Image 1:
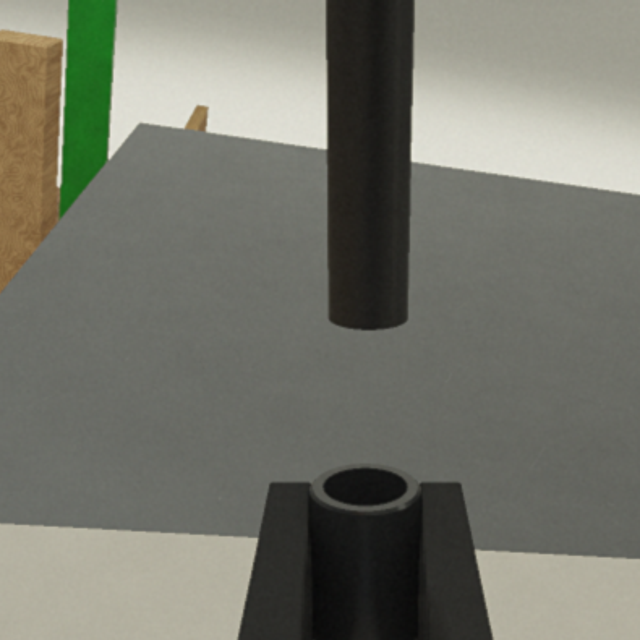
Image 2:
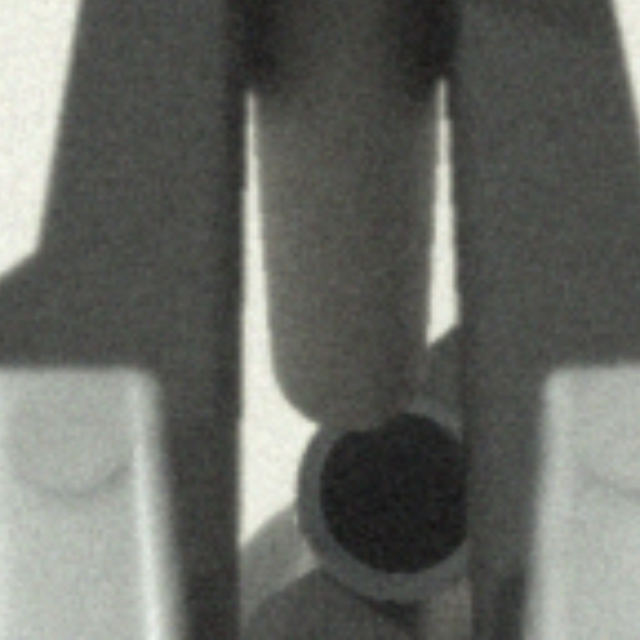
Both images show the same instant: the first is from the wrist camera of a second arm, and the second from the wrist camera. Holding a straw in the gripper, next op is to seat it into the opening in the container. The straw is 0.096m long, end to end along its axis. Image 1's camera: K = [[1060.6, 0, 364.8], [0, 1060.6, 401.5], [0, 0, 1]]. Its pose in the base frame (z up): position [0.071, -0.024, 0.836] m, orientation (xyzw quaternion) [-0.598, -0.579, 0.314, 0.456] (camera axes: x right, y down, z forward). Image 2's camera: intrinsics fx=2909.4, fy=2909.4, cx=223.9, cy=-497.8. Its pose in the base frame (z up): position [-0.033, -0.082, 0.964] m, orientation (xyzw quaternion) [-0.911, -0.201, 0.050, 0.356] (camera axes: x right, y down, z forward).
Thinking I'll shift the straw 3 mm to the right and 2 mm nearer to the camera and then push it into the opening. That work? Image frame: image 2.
Yes. It's already straight, so go ahead.
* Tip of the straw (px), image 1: (368, 317)
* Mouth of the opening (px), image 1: (365, 486)
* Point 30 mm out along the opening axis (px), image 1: (365, 254)
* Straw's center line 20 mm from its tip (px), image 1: (369, 151)
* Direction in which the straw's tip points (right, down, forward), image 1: [-0.01, 0.93, 0.38]
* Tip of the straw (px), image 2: (348, 352)
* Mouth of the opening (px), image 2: (399, 491)
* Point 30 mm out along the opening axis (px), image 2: (403, 340)
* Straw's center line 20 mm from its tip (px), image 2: (347, 231)
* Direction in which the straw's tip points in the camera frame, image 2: [0.04, 0.58, 0.82]
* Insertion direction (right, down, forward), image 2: [0.04, 0.57, 0.82]
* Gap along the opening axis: 21 mm
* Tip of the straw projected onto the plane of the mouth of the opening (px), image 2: (350, 456)
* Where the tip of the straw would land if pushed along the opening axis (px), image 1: (367, 472)
